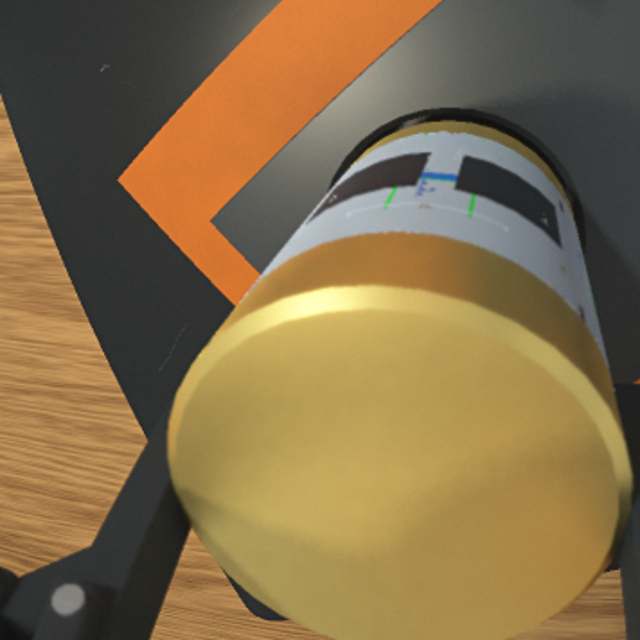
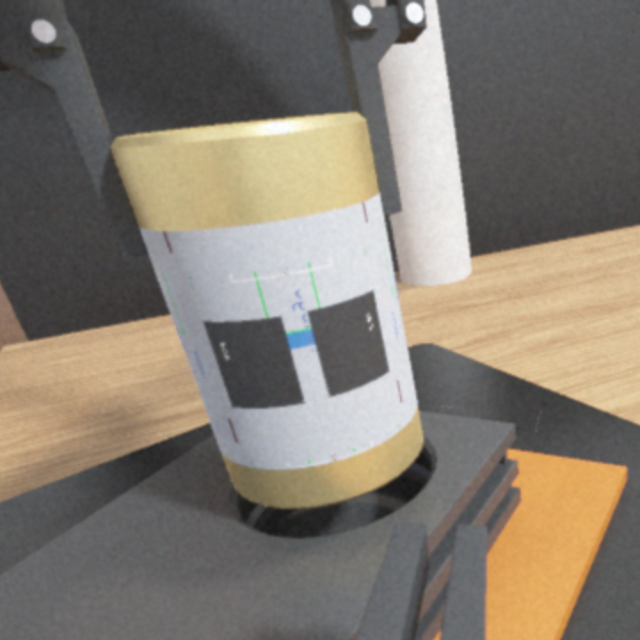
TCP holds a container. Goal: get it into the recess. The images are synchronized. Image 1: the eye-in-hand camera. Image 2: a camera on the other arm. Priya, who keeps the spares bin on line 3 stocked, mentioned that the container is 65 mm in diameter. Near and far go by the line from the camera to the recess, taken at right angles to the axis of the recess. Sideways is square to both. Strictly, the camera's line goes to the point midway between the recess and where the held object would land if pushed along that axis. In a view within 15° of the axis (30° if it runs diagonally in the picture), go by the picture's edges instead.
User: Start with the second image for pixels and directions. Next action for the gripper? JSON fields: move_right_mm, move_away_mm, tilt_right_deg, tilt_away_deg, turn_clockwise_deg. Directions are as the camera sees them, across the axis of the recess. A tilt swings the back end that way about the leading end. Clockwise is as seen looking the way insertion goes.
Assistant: {"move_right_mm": 0.2, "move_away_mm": 2.1, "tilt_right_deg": 0, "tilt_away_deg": -1, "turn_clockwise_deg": 0}
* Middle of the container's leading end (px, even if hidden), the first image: (450, 242)
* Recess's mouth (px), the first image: (451, 240)
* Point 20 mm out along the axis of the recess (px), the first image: (444, 266)
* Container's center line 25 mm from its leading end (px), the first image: (441, 280)
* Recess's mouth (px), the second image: (336, 472)
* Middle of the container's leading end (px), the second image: (331, 456)
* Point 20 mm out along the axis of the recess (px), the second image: (323, 423)
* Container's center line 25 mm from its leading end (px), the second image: (314, 392)
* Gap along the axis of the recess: 8 mm
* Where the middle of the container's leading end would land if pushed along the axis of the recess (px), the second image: (336, 475)
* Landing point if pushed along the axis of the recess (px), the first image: (453, 233)

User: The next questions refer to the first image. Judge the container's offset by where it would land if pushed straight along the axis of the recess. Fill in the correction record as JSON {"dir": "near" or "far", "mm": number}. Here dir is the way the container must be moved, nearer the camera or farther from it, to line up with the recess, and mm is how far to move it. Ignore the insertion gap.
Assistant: {"dir": "far", "mm": 2}

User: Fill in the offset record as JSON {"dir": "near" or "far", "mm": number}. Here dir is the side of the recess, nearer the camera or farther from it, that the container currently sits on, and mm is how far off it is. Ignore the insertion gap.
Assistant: {"dir": "near", "mm": 2}
